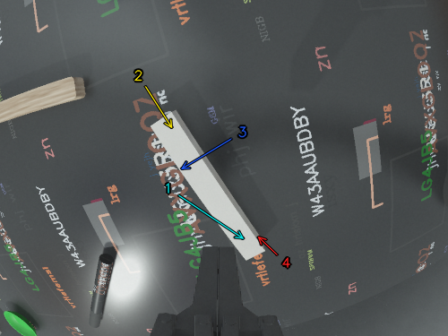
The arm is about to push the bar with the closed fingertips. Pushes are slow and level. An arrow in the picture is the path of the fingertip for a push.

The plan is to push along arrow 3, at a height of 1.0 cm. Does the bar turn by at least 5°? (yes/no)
yes
